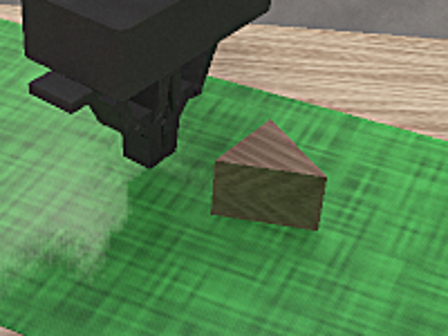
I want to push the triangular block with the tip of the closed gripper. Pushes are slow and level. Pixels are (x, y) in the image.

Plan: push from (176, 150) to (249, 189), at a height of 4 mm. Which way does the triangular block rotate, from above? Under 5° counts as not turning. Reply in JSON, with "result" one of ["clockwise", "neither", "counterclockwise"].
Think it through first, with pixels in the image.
In the image, it goes mostly right.
The center of mass is at (267, 178). Projected to the push's height, it's at (265, 197).
The push's line passes through the center of mass.
Pushing right, through the center of mass, slides it with almost no turn.
Answer: {"result": "neither"}
